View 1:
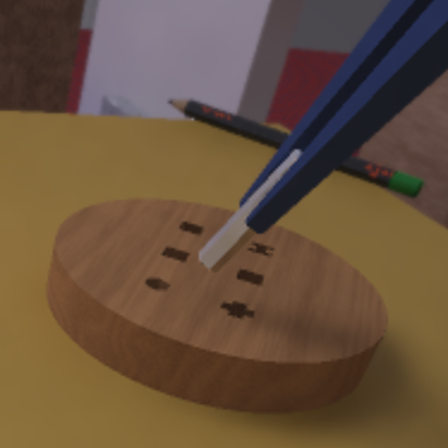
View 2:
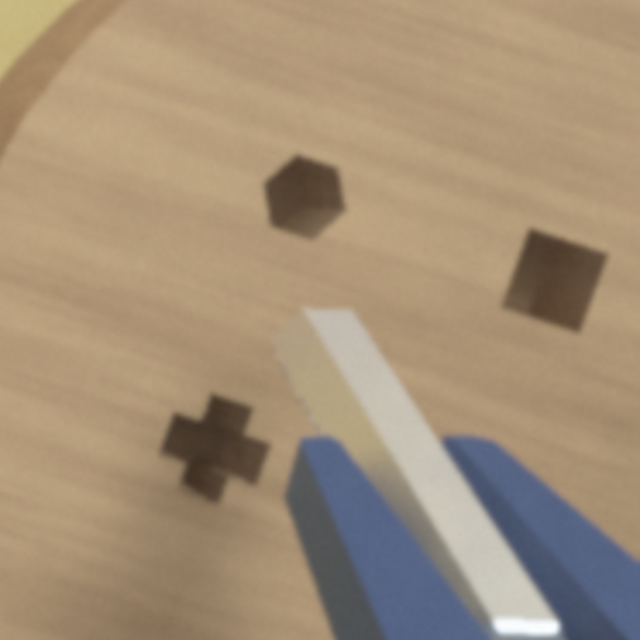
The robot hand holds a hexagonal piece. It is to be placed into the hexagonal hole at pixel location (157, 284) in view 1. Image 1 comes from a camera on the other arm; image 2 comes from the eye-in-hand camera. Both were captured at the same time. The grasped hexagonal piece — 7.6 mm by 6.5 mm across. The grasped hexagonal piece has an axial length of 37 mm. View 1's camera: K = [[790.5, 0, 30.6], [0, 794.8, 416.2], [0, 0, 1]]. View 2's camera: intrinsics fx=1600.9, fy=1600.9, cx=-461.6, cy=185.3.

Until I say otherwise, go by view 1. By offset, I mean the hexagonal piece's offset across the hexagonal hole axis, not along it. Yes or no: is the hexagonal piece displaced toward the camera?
Yes

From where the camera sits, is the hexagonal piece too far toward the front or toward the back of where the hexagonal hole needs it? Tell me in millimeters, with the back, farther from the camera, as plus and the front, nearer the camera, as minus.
-1 mm

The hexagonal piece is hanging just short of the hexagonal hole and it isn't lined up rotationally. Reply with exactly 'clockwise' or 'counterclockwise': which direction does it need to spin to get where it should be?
clockwise

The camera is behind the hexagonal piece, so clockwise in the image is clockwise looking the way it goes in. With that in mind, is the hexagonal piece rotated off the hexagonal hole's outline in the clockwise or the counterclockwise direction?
It's rotated off in the counterclockwise direction.

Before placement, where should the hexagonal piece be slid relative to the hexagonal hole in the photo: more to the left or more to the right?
It should be slid more to the left.

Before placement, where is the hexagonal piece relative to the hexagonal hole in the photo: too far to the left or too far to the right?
It's too far to the right.

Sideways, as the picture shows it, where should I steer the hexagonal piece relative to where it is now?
Further left

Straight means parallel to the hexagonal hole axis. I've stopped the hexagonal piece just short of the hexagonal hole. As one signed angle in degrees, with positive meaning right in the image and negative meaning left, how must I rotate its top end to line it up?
-25°

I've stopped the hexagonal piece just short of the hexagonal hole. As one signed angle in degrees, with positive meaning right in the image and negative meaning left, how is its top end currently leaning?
25°
